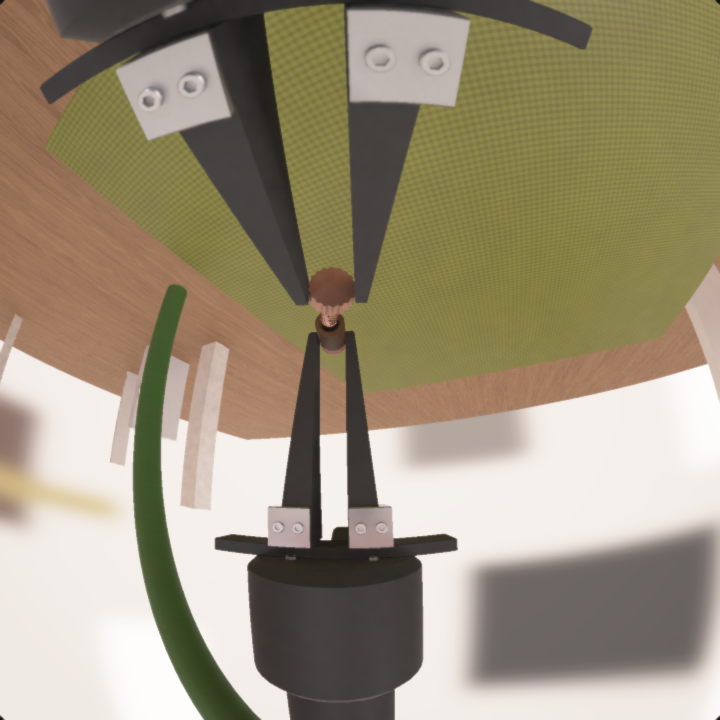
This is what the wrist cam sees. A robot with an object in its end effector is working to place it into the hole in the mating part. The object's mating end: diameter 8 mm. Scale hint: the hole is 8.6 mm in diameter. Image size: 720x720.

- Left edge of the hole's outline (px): (321, 324)
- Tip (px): (328, 319)
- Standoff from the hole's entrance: 3.2 mm

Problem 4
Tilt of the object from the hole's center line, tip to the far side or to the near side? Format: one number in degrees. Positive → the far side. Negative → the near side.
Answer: 3

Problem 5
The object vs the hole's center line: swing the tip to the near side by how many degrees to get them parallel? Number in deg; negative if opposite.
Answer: 3
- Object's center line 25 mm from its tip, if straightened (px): (323, 290)
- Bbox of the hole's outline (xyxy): [320, 315, 338, 330]
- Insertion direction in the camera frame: [0.01, 0.36, 0.93]
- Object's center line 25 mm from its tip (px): (331, 291)
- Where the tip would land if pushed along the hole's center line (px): (329, 322)

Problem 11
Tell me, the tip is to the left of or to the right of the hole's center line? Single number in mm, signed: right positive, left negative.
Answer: 0.0

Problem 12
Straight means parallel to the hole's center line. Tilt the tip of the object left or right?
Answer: Right
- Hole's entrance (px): (329, 322)
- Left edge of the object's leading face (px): (321, 320)
